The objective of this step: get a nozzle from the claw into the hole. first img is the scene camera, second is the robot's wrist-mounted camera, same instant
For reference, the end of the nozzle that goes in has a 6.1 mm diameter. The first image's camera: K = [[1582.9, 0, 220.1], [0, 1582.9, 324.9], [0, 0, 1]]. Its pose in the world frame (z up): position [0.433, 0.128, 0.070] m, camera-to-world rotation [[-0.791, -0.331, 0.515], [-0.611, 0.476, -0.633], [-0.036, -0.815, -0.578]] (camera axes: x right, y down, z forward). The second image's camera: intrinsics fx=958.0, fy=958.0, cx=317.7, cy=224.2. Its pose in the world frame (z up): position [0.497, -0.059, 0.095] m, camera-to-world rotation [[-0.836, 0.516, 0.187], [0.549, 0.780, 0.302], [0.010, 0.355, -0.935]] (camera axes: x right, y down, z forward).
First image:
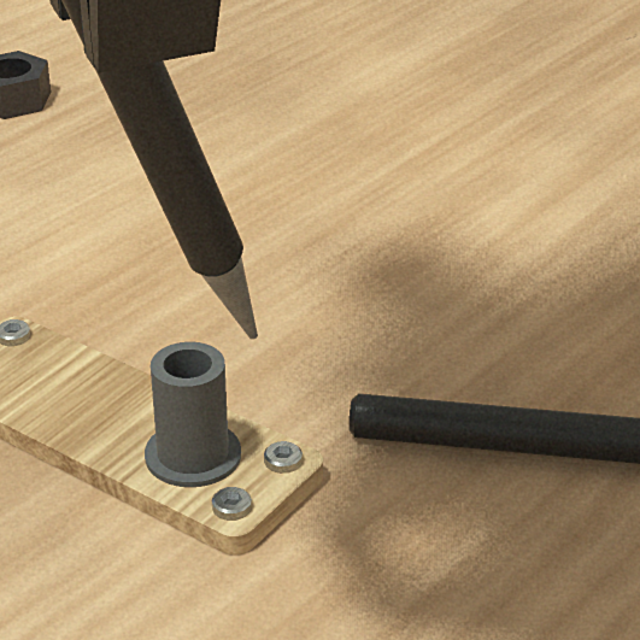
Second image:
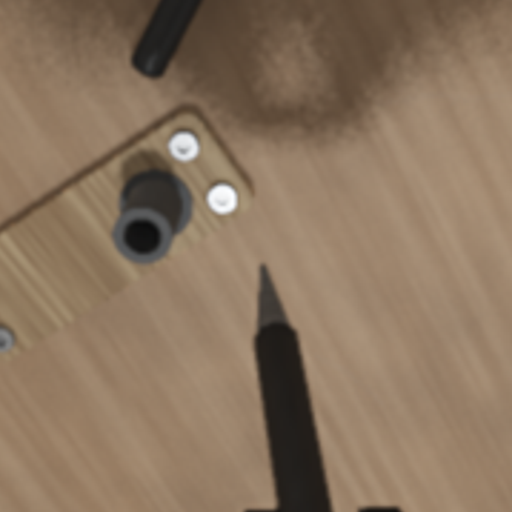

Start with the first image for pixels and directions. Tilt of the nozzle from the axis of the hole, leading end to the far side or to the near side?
Far side
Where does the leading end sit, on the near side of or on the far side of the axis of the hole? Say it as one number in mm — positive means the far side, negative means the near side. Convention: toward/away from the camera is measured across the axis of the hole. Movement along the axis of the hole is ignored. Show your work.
The first image: leading end at x=253, y=335, hole at x=187, y=363
The second image: leading end at x=262, y=266, hole at x=142, y=236
Let g be the gap along the axis, d the offset away from the first image's camera, and s the offset to the right in the first image
s ≈ 9.7 mm
In the first image it looks 3.2 mm out along the axis: 0.8 g + 0.6 d - 0.01 s = 3.2
In the second image it looks 20.6 mm across the axis (right is positive): -0.99 d - 0.14 s = 20.6
Solving: g = 20.8 mm, d = -22.2 mm
Answer: -22.2
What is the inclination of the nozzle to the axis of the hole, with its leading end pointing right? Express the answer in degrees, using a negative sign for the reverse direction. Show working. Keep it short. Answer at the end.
Leading end at x=253, y=335
30 mm back along its center line: x=185, y=186
If it were straight, that would be at x=247, y=140
The difference has a component of 64.9 px left
At about 8.13 px/mm, that's 64.9 / 8.13 = 8.0 mm
Its tail end leans asin(8.0 / 30) = 15° that way, so its leading end points right
Answer: 15
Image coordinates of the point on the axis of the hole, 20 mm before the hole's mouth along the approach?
x=181, y=254
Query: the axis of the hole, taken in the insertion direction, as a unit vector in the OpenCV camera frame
[0.04, 0.82, 0.58]
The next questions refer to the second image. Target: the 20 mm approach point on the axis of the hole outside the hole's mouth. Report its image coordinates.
x=123, y=279
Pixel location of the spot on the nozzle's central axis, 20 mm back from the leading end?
x=277, y=352
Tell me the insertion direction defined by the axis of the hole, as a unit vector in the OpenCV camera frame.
[-0.01, -0.35, 0.93]
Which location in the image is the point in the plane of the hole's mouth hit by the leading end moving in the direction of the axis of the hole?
x=267, y=223
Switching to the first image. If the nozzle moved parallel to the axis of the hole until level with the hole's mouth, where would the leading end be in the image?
x=256, y=453
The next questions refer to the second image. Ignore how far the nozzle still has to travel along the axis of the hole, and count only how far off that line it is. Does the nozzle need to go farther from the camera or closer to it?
Farther from the camera, by 9.5 mm.
